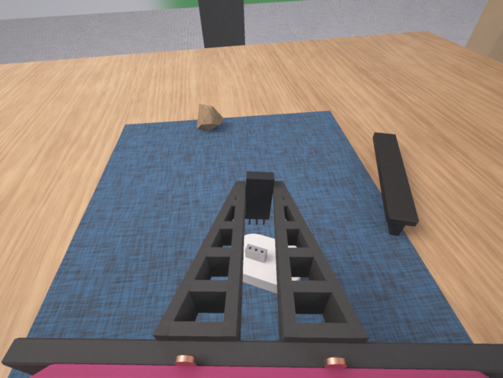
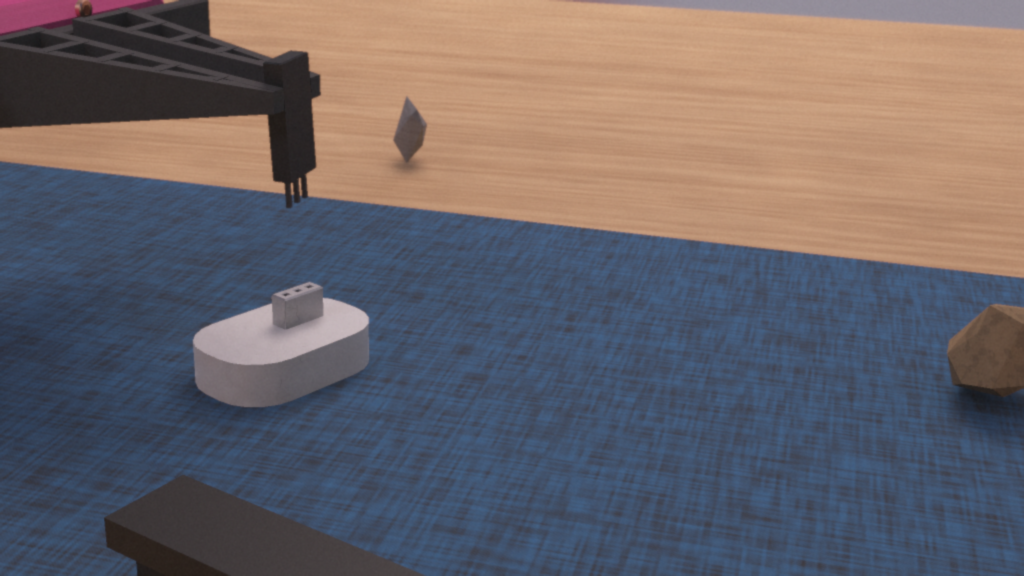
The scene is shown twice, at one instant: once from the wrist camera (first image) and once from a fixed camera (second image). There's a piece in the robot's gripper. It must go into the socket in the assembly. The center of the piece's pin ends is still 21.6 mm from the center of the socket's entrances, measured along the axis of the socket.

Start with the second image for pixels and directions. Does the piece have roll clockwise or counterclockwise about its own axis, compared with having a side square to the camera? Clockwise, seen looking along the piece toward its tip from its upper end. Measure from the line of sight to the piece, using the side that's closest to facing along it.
clockwise
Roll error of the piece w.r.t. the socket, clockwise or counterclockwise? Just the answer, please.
counterclockwise
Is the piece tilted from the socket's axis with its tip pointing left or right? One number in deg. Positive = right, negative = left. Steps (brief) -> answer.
Tip at (297,202)
30 mm back along its center line: (287,71)
If it were straight, that would be at (293,70)
The difference has a component of 6.5 px left
At about 4.69 px/mm, that's 6.5 / 4.69 = 1.4 mm
Its upper end leans asin(1.4 / 30) = 3° that way, so its tip points right
So: 3
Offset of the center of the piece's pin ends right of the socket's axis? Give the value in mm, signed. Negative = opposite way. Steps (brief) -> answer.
Tip at (297,202), socket at (297,290)
Gap along the axis ≈ 21.6 mm
Pushed straight in, it lands at (299,291)
Its miss has a component of 2.4 px right
Scale that way ≈ 4.37 px/mm
Offset = 2.4 / 4.37 = 0.5 mm
So: 0.5
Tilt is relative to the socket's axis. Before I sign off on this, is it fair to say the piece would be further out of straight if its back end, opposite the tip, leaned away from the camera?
No
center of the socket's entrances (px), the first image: (256,249)
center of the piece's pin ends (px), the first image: (256,224)
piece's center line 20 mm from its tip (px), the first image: (258,196)
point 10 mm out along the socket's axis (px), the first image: (255,239)
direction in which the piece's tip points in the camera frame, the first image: [-0.03, 0.70, 0.72]
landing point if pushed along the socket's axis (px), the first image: (256,248)
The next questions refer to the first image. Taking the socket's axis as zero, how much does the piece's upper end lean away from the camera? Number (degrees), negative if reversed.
-1
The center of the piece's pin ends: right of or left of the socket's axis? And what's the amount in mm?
0.5 mm right
